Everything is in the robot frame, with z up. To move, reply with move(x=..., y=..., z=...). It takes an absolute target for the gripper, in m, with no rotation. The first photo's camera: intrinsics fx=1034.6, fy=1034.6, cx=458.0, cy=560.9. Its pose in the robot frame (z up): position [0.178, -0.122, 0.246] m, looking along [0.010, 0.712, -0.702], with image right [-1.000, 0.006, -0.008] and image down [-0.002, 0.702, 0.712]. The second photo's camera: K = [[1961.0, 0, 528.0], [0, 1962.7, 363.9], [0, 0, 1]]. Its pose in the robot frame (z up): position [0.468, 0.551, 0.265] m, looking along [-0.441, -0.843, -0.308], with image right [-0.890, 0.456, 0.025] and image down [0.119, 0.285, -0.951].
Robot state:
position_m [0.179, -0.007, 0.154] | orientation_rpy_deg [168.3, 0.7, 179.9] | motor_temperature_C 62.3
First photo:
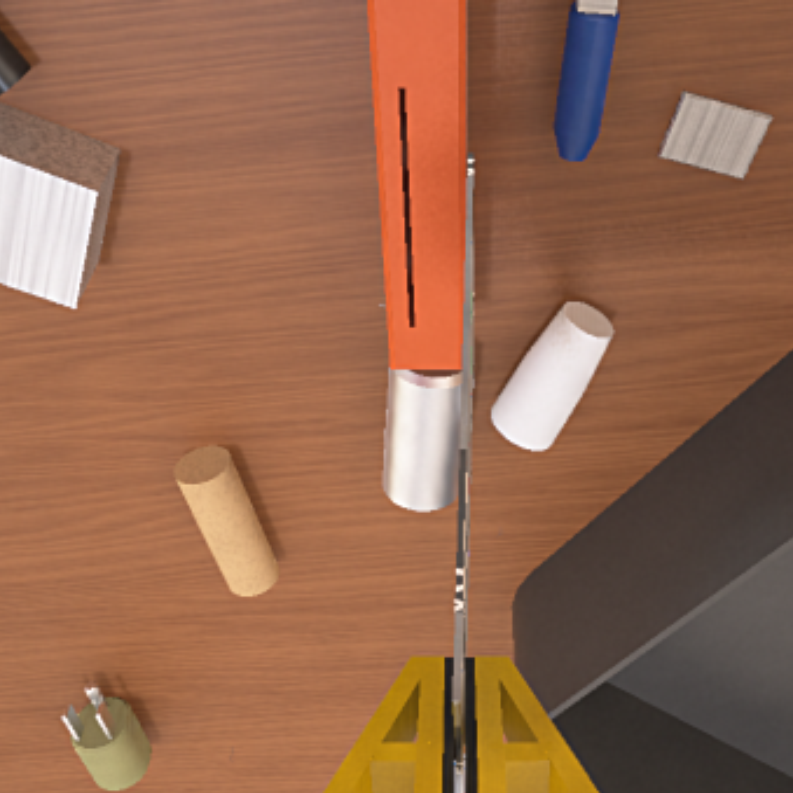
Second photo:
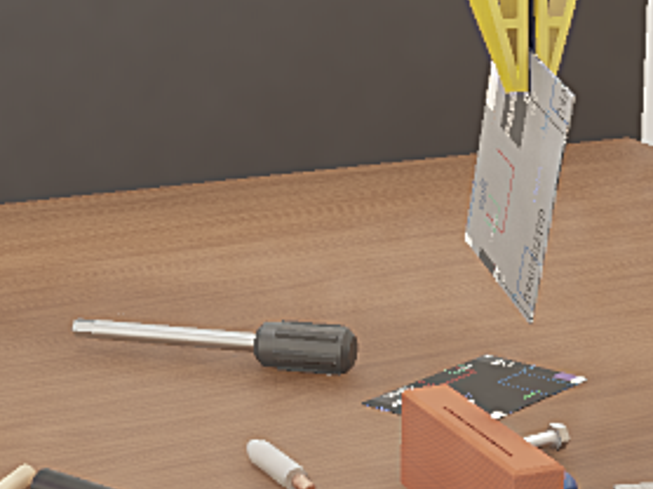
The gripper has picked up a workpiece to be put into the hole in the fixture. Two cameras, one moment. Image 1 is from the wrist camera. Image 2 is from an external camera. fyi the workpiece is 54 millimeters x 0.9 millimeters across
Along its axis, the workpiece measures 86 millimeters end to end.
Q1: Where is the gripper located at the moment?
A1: [0.179, -0.007, 0.154]
